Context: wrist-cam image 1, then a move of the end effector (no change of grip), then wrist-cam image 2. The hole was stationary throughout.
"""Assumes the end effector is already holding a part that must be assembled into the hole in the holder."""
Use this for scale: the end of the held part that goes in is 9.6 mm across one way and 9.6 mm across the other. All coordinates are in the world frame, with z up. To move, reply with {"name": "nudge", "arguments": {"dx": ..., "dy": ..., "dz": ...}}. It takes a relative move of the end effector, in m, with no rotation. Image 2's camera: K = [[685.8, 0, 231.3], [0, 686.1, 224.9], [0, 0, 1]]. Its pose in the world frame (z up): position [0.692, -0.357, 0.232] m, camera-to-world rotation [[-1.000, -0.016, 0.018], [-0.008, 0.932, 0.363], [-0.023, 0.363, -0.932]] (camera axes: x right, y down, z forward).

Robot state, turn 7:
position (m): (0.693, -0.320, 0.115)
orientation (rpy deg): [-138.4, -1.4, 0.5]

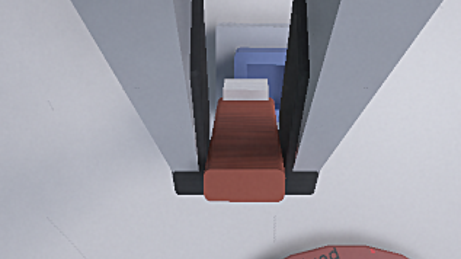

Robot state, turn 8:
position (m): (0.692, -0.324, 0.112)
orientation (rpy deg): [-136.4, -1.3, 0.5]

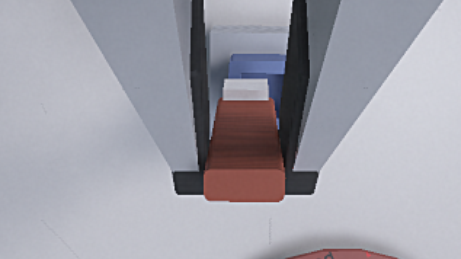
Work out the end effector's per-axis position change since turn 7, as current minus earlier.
(-0.001, -0.004, -0.003)
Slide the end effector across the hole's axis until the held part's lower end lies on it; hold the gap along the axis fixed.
{"name": "nudge", "arguments": {"dx": -0.004, "dy": 0.001, "dz": 0.000}}
